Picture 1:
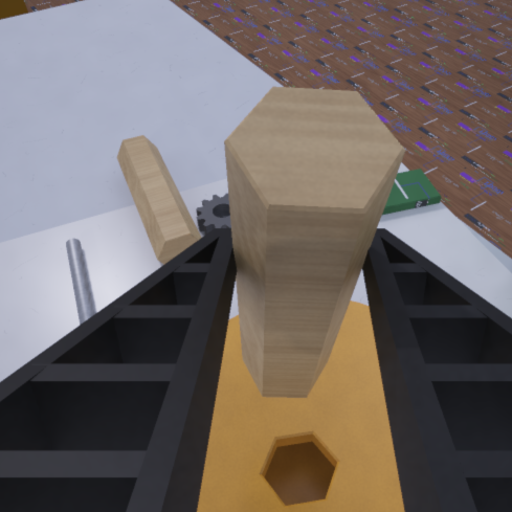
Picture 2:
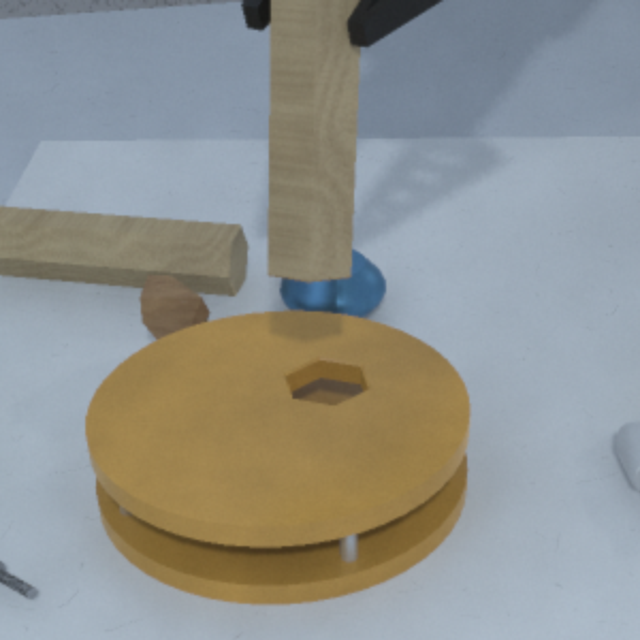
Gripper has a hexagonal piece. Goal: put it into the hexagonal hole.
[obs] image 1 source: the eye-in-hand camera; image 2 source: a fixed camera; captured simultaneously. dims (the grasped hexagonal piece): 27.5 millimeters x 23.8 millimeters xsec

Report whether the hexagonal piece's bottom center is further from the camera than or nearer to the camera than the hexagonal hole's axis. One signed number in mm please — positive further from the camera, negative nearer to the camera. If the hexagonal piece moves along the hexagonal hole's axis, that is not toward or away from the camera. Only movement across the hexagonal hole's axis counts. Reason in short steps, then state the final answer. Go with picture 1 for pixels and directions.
Picture 1: bottom at [285, 360], hexagonal hole at [299, 467]
Picture 2: bottom at [309, 271], hexagonal hole at [327, 380]
Let g be the gap along the axis, d the offset away from picture 1's camera, and s the offset to the right in picture 1
s ≈ -4.4 mm
In picture 1 it looks 31.9 mm out along the axis: 0.37 g + 0.93 d + 0.03 s = 31.9
In picture 2 it looks 31.2 mm out along the axis: 0.85 g - 0.46 d + 0.26 s = 31.2
Solving: g = 46.6 mm, d = 15.9 mm
So: 15.9
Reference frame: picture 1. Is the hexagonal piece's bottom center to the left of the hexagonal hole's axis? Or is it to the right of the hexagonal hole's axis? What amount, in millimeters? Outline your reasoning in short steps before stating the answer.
Bottom at [285, 360], hexagonal hole at [299, 467]
Gap along the axis ≈ 46.9 mm
Pushed straight in, it lands at [287, 426]
Its miss has a component of 11.7 px to the left
Scale that way ≈ 2.65 px/mm
Offset = 11.7 / 2.65 = 4.4 mm
So: 4.4 mm left
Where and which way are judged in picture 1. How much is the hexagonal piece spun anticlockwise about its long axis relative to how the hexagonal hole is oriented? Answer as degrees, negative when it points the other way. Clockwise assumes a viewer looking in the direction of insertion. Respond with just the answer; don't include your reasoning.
-9
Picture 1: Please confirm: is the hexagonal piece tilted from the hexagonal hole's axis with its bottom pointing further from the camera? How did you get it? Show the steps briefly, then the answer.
Bottom at [285, 360]
50 mm back along its center line: [294, 295]
If it were straight, that would be at [281, 254]
The difference has a component of 37.5 px nearer to the camera
At about 3.05 px/mm, that's 37.5 / 3.05 = 12.3 mm
Its top leans asin(12.3 / 50) = 14° that way, so its bottom points further from the camera
So: Yes
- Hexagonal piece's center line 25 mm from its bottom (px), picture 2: [311, 181]
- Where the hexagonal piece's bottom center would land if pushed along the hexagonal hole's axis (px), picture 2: [315, 408]
